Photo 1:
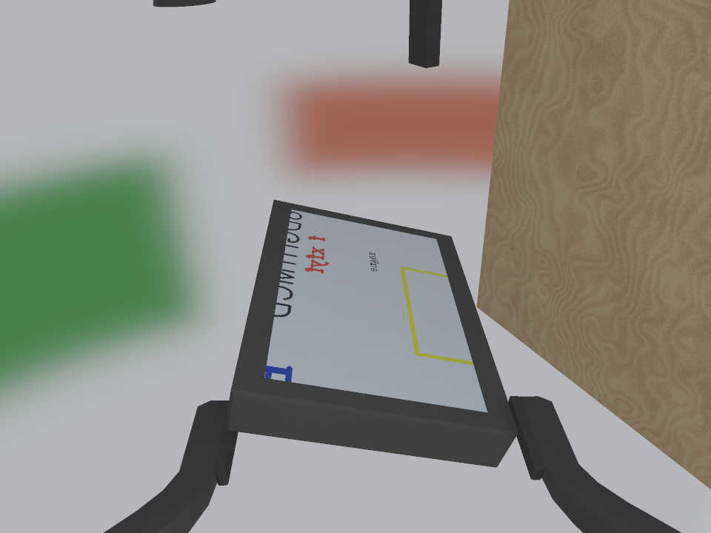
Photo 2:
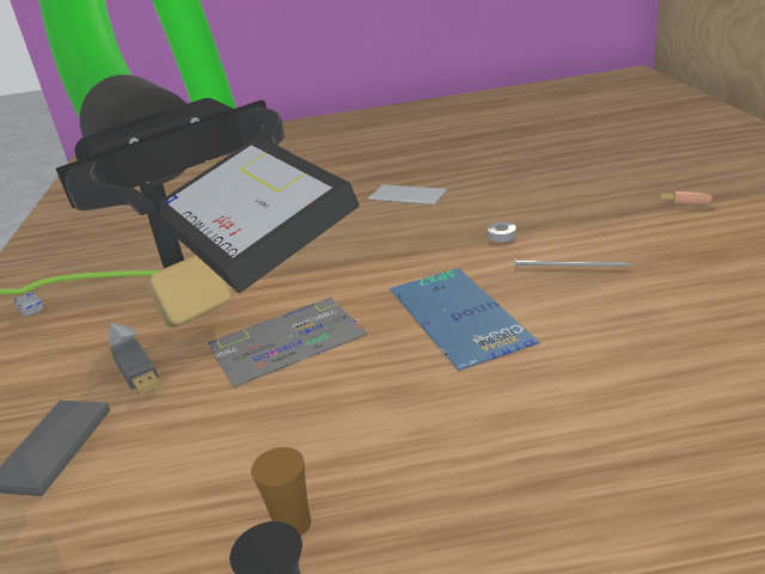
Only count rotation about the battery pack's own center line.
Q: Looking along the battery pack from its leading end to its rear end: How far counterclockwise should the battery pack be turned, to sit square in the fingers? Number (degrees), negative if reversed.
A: -13

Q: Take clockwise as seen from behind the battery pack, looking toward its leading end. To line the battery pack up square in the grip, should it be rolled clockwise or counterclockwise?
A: counterclockwise

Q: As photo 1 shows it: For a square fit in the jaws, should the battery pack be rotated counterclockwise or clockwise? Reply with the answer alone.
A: counterclockwise

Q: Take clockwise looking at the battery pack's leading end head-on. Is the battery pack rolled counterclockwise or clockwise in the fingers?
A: counterclockwise
